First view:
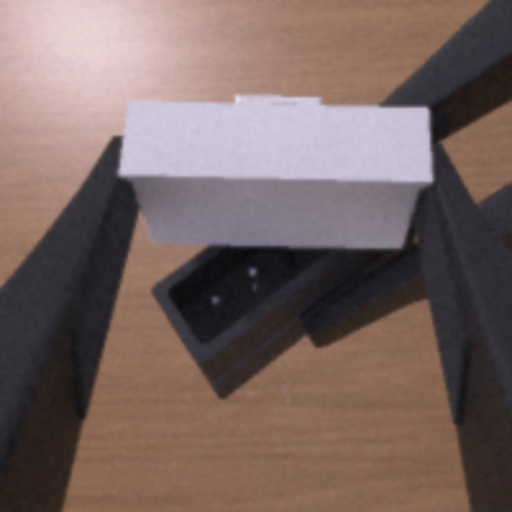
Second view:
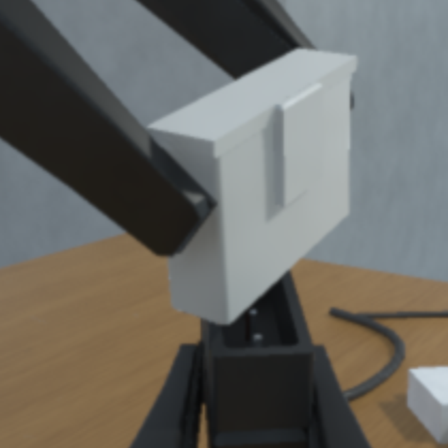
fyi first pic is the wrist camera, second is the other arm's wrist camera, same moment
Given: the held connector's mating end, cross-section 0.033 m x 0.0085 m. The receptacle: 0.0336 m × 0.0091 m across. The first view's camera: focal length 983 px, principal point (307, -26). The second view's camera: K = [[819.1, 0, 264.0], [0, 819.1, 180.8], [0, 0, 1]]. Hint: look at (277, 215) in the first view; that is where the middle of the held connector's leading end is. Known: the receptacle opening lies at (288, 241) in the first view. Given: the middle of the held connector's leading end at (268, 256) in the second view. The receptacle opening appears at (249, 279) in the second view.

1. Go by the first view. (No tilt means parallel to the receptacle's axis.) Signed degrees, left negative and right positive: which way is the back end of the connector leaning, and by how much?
+4.3°
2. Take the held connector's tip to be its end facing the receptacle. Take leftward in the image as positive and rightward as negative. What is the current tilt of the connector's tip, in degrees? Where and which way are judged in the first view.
4.3°
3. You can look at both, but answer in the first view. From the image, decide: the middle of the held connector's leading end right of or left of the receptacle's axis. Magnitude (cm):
Left, 0.07 cm
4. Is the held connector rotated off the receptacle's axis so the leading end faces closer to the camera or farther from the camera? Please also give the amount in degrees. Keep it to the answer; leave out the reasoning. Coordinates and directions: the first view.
Farther, 1.7 degrees
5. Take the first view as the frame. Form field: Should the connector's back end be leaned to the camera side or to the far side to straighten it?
The back end should be leaned 1.7° to the far side.
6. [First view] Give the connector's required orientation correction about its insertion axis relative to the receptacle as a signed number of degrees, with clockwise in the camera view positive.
-37.6°
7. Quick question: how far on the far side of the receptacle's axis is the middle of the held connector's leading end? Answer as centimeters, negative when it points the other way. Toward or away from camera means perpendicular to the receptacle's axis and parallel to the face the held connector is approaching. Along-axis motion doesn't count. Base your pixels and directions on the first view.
0.25
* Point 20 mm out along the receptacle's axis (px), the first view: (275, 183)
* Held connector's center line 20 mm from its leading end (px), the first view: (277, 154)
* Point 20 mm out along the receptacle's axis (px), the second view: (251, 140)
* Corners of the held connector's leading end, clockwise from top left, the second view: (168, 308), (299, 202), (350, 214), (227, 328)
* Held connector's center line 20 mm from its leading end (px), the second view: (263, 117)
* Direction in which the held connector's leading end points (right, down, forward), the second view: [0.03, 0.91, 0.42]
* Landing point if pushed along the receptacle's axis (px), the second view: (267, 280)
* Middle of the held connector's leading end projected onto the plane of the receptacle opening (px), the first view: (279, 225)
